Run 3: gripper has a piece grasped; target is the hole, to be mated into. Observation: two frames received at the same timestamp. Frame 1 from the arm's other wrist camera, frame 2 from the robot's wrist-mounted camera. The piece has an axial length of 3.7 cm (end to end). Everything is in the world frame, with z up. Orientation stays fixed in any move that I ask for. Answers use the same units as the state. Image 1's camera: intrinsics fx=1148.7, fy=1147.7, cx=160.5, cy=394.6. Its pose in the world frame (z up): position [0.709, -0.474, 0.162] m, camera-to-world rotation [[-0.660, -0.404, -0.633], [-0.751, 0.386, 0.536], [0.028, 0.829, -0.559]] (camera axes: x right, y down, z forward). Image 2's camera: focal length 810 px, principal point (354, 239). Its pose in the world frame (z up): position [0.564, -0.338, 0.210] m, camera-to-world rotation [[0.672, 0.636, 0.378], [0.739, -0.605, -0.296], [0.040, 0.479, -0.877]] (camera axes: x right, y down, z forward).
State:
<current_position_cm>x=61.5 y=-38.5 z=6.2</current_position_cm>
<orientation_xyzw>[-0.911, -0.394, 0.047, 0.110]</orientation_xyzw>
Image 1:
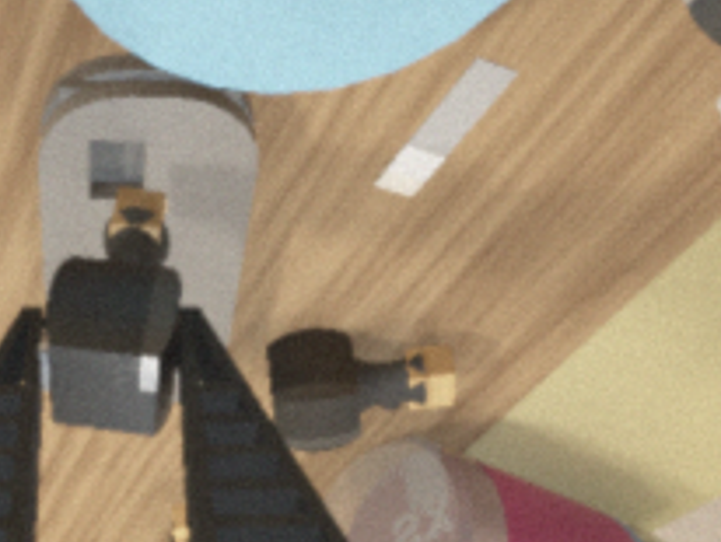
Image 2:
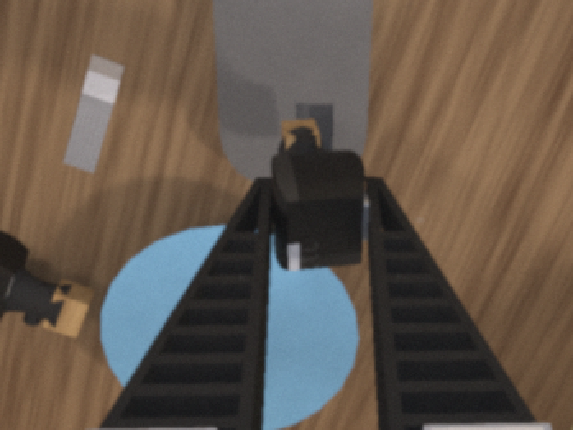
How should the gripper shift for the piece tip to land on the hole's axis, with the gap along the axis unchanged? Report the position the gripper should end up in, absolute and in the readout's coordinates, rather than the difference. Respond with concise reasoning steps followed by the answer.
Now at x=61.5 y=-38.5 z=6.2
Move by x=0.3 y=0.2 z=0.0
x: 61.5 + 0.3 = 61.8
y: -38.5 + 0.2 = -38.3
z: 6.2 + 0.0 = 6.2
Final answer: x=61.8 y=-38.3 z=6.2
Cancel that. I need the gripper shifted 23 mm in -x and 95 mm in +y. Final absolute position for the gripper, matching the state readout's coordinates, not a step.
x=59.2 y=-29.0 z=6.2
